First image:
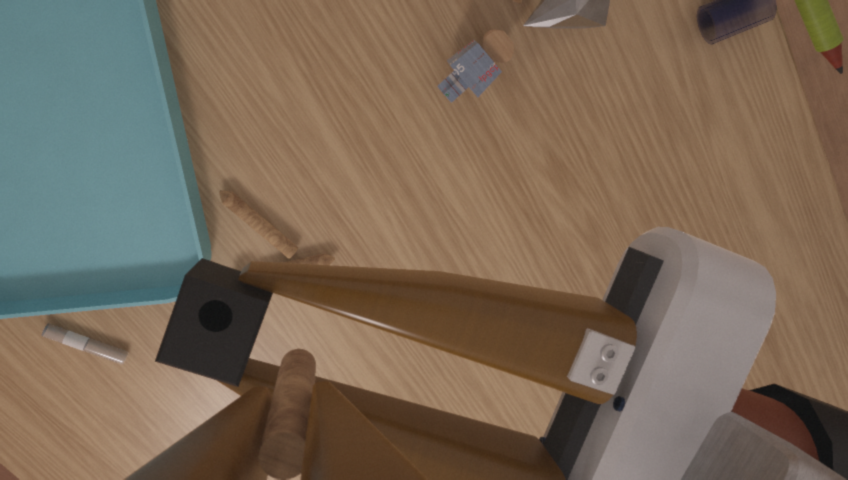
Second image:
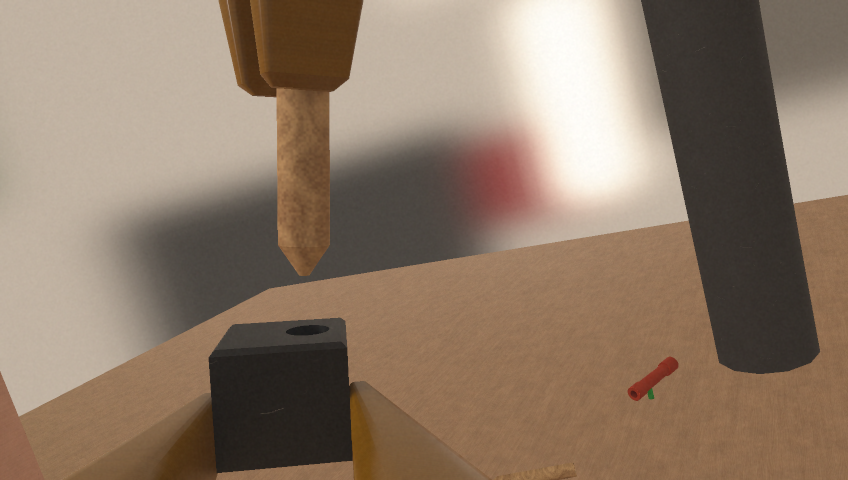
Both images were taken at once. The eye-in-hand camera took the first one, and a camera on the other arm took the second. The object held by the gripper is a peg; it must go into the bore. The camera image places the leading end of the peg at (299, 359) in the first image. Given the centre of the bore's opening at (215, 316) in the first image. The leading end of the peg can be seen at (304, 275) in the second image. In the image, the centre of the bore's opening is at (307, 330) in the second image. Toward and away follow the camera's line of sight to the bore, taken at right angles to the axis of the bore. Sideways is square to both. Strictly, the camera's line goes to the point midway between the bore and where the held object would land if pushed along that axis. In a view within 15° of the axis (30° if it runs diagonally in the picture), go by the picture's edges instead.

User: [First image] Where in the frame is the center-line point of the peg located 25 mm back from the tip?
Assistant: (294, 392)

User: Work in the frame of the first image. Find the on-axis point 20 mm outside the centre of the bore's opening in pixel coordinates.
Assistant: (201, 338)

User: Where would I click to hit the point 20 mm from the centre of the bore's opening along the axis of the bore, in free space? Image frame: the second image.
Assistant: (302, 239)

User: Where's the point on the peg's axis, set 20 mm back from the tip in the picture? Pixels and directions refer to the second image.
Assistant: (303, 162)

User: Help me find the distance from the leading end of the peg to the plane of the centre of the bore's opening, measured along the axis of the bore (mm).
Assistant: 16

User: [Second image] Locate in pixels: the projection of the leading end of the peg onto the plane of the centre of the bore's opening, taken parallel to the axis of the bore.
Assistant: (309, 362)

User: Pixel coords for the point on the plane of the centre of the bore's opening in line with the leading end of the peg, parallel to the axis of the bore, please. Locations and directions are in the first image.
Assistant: (302, 339)

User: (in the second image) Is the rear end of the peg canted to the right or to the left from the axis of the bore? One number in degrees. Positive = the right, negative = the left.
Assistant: 3

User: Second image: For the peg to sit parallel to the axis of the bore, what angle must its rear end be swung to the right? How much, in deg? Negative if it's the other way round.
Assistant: -3

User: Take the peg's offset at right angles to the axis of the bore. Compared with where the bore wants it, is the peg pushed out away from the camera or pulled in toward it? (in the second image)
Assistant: Pulled in
